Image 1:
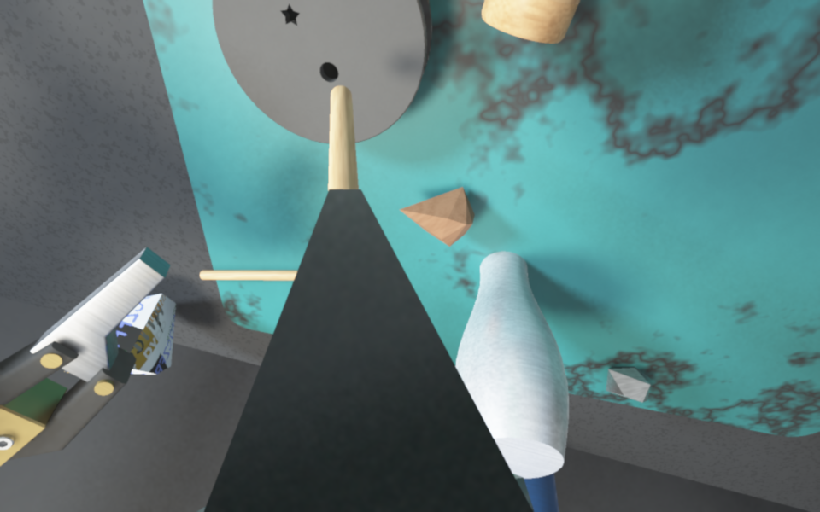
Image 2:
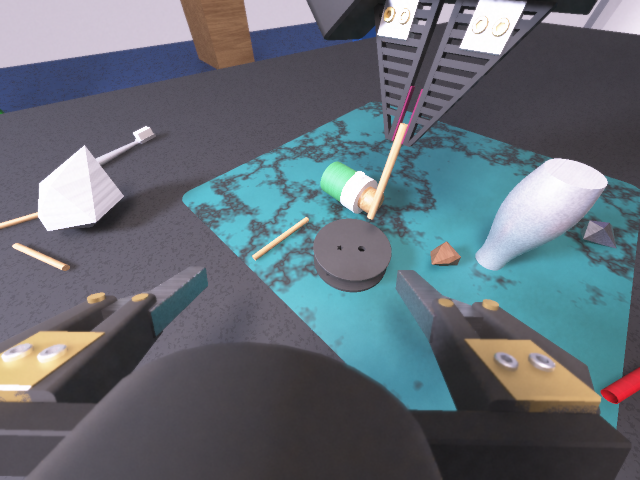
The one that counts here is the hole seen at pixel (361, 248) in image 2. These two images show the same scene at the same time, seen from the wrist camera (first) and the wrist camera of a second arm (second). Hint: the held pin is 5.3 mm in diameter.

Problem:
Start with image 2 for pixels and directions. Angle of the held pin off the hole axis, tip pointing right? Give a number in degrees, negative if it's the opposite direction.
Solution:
-6
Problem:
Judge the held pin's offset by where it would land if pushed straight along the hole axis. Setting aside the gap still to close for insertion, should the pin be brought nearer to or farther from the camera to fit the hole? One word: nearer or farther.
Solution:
nearer
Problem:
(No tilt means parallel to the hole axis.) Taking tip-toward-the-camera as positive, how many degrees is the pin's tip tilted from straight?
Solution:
14 degrees
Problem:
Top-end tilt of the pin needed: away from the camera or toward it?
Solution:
The top end needs tilting 14° toward the camera.
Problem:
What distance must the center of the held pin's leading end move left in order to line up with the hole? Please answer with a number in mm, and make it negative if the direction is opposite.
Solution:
1.1
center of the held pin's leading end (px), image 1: (341, 96)
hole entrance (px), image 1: (329, 72)
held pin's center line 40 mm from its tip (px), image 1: (343, 180)
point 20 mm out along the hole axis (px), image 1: (308, 95)
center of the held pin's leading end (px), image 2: (370, 217)
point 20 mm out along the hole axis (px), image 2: (365, 232)
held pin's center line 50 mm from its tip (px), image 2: (395, 150)
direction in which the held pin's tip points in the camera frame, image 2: [-0.17, 0.77, 0.62]
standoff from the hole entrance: 25.5 mm
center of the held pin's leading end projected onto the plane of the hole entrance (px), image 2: (365, 238)
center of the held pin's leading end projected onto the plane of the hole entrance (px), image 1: (363, 65)
